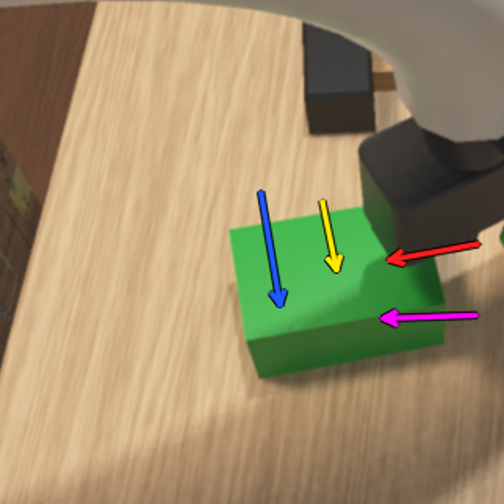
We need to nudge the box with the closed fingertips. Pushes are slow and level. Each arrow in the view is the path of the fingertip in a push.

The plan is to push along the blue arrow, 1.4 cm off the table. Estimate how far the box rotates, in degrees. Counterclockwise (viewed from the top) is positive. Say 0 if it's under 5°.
29
